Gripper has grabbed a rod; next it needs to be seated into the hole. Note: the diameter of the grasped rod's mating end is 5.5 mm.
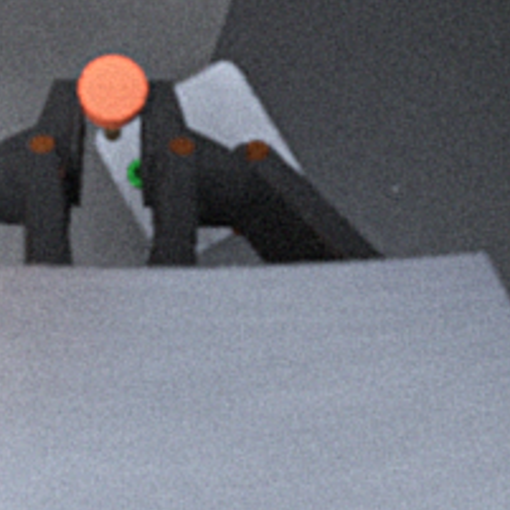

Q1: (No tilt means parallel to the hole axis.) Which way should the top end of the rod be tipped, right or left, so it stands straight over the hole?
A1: It should be tipped left.

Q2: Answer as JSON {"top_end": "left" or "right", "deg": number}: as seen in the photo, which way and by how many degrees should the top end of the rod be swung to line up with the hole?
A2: {"top_end": "left", "deg": 9}

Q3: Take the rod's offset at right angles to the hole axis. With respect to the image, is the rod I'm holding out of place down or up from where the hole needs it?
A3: up

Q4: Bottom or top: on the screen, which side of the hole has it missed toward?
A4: top
